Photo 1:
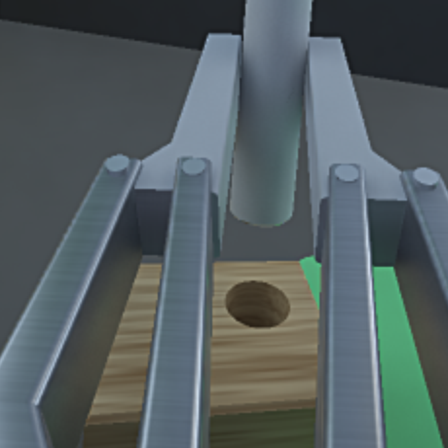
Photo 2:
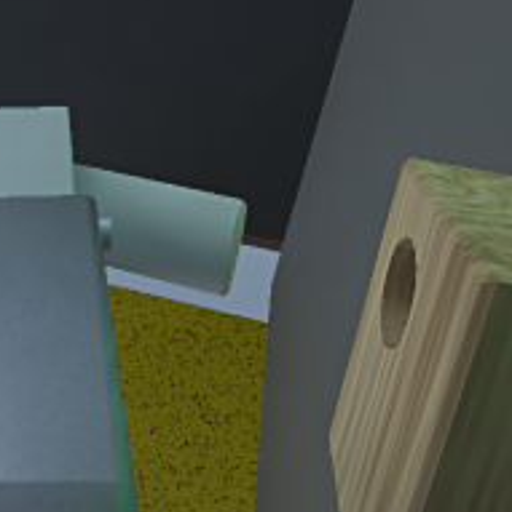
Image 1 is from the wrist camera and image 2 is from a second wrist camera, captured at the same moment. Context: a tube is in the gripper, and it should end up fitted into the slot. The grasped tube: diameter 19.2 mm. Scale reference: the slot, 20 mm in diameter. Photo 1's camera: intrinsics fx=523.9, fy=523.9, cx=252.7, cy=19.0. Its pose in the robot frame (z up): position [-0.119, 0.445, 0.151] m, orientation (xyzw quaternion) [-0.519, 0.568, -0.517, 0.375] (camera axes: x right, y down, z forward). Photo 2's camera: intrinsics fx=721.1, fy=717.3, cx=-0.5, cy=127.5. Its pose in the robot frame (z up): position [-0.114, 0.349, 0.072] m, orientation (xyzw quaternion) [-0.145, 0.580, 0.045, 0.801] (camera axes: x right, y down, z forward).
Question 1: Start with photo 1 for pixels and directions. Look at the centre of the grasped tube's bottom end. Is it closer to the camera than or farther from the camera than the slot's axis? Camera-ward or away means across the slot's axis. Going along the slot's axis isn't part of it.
Farther
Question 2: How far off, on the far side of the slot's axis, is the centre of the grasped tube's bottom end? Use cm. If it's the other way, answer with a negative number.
0.52
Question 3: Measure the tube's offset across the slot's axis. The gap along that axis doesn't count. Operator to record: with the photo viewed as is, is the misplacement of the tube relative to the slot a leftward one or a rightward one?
Leftward
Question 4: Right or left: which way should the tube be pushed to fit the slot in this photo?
It should be pushed to the right.
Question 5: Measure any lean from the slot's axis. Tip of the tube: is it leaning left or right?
Right.
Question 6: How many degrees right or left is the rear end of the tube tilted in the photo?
2° left.
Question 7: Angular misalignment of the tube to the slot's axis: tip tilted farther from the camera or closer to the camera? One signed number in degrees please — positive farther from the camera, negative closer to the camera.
-5
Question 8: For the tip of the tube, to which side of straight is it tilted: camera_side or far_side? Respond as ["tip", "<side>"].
["tip", "camera_side"]
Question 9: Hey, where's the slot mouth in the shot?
(257, 303)
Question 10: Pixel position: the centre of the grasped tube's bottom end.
(260, 212)
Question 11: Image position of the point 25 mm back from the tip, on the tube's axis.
(267, 133)
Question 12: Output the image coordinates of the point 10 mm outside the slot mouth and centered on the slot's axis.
(261, 274)
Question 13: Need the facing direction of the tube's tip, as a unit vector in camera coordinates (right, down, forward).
[-0.08, 0.99, 0.10]
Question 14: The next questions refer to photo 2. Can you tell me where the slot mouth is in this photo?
(397, 292)
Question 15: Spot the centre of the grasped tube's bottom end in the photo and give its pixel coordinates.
(237, 249)
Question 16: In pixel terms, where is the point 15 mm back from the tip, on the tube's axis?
(160, 231)
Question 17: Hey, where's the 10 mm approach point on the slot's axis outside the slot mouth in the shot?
(335, 278)
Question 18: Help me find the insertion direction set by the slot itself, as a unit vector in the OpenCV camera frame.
[0.94, 0.18, -0.29]
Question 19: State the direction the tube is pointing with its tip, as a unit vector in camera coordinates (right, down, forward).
[0.91, 0.19, -0.37]
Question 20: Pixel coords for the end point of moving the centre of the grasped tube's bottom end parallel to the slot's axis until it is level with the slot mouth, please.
(390, 283)
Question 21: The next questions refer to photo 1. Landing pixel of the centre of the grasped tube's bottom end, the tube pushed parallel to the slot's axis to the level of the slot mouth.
(251, 290)
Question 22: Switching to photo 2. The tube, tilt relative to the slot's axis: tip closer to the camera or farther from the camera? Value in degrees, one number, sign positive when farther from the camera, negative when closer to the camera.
-5
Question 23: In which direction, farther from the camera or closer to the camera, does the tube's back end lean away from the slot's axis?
Farther
